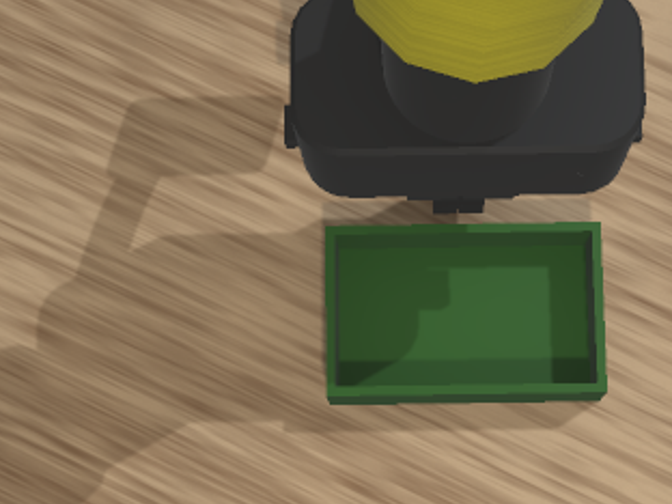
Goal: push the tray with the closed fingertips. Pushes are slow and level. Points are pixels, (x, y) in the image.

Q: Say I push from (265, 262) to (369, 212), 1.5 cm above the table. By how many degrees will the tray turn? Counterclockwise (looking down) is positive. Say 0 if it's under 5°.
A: -18
